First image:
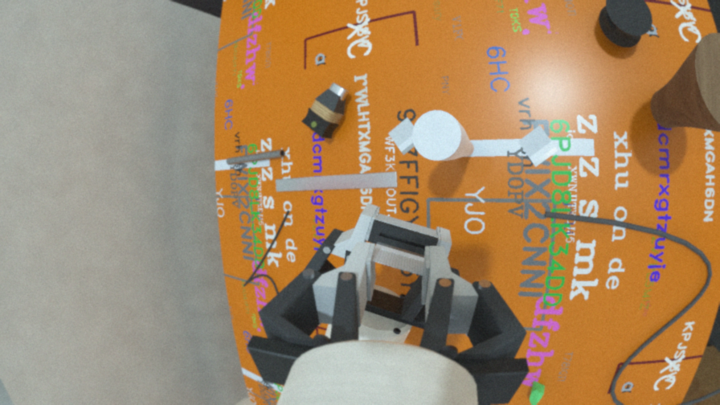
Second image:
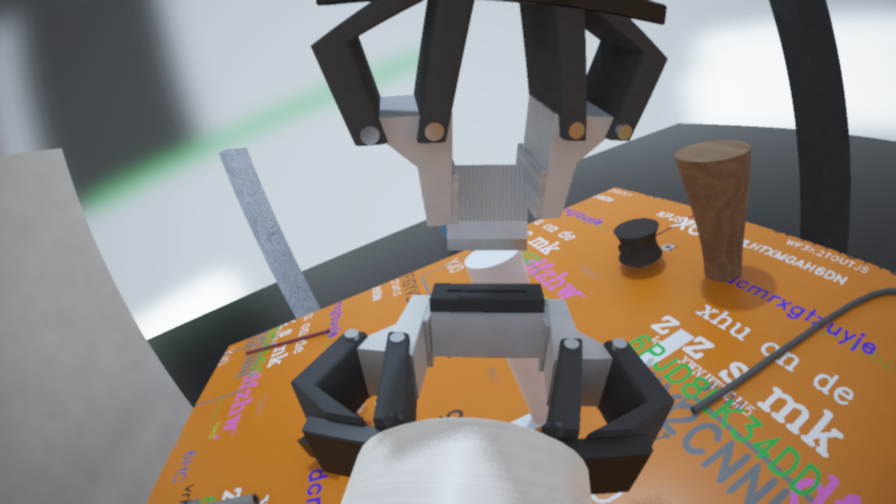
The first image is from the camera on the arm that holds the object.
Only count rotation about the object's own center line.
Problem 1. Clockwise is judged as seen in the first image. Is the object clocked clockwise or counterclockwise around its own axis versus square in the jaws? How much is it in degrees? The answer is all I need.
14° clockwise
